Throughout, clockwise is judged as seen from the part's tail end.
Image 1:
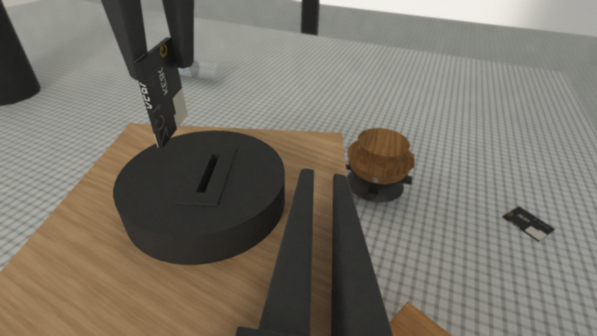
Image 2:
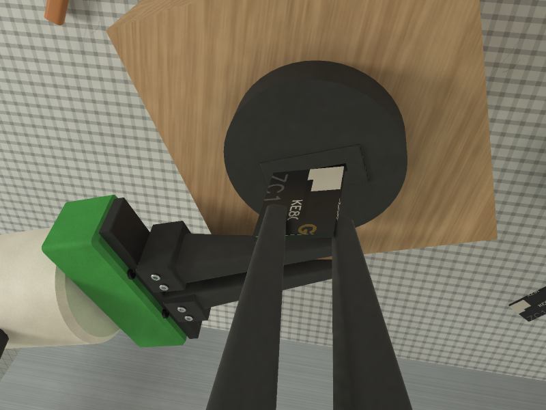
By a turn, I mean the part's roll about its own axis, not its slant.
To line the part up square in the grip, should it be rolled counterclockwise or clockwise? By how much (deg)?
clockwise, 23°
